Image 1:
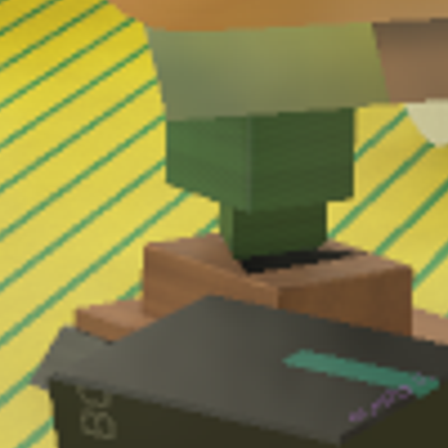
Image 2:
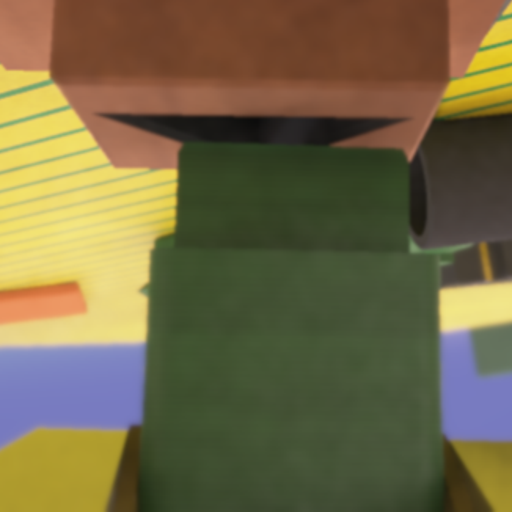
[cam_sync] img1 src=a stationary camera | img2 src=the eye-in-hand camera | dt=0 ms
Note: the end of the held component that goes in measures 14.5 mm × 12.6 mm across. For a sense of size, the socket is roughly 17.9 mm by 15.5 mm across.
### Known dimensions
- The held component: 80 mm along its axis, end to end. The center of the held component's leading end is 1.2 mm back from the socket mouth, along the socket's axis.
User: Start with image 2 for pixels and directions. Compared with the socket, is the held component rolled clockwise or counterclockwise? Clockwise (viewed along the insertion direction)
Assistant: clockwise
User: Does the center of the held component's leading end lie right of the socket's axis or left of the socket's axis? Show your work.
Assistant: Leading end at (289,157), socket at (254,135)
Gap along the axis ≈ 1.2 mm
Pushed straight in, it lands at (290,139)
Its miss has a component of 35.3 px right
Scale that way ≈ 15.15 px/mm
Offset = 35.3 / 15.15 = 2.3 mm
Answer: right
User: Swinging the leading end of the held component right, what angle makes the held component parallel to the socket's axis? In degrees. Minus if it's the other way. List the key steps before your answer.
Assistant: Leading end at (289,157)
20 mm back along its center line: (284,475)
If it were straight, that would be at (285,475)
The difference has a component of 0.4 px left
At about 16.18 px/mm, that's 0.4 / 16.18 = 0.0 mm
Its rear end leans asin(0.0 / 20) = 0° that way
Answer: 0
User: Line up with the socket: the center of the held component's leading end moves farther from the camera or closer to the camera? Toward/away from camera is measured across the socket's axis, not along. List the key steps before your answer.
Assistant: Image 2: leading end at (289,157), socket at (254,135)
Image 1: leading end at (258,245), socket at (278,254)
Let g be the gap along the axis, d the offset away from image 2's camera, and s the offset to the right in image 2
s ≈ 2.3 mm
In image 2 it looks 1.4 mm out along the axis: 0.98 g + 0.21 d = 1.4
In image 1 it looks -2.5 mm across the axis (right is positive): -0.65 d - 0.76 s = -2.5
Solving: g = 1.2 mm, d = 1.2 mm
Answer: closer
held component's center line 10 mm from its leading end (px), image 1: (259,168)
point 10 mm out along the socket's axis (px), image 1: (280,177)
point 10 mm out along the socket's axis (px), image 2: (251,290)
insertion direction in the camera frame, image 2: [0.01, -0.96, 0.27]
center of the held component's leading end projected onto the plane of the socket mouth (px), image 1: (258,254)
